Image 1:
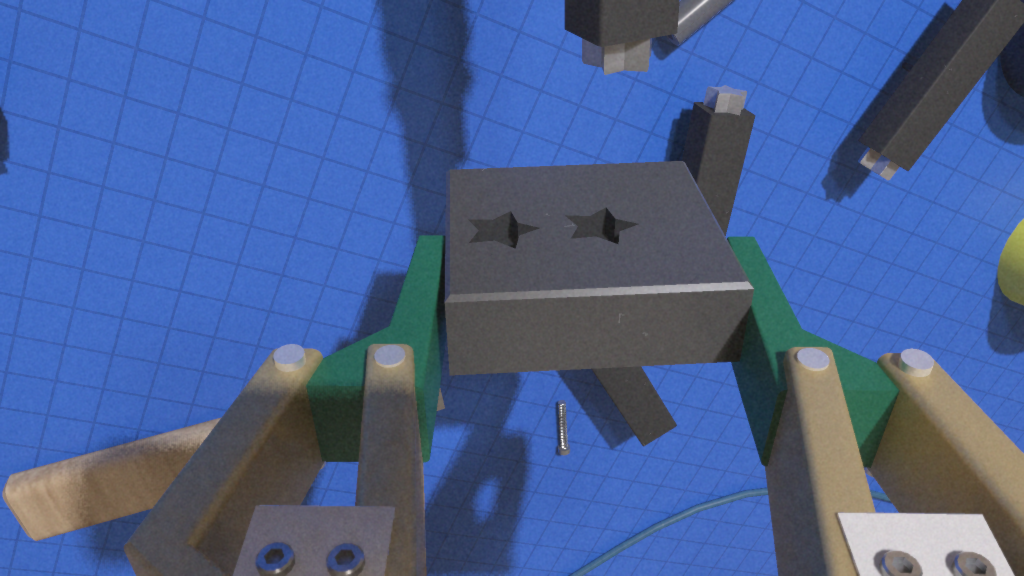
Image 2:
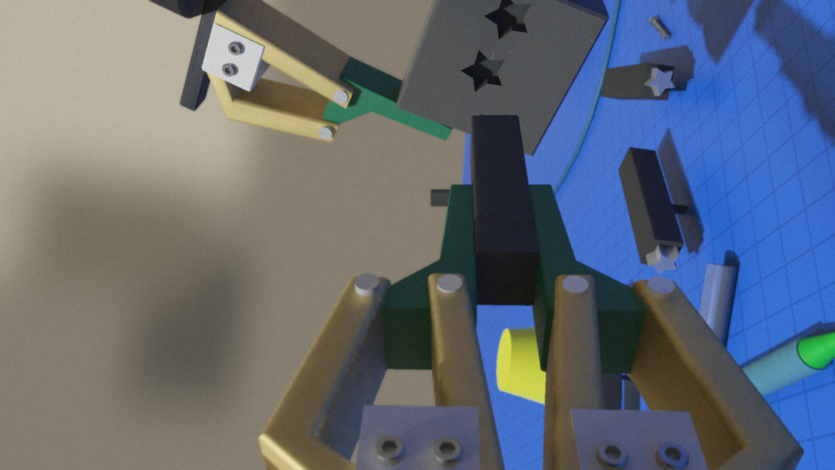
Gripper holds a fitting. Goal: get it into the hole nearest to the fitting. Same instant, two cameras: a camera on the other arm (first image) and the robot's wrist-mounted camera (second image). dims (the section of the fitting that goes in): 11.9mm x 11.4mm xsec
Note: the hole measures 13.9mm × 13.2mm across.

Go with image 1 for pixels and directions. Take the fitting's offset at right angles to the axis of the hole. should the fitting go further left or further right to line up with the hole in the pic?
further left
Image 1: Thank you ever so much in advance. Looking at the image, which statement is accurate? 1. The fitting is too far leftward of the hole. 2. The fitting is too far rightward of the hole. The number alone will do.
2
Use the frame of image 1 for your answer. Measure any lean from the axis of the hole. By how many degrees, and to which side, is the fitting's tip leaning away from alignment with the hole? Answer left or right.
2 degrees, right
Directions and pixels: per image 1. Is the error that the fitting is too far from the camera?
Yes
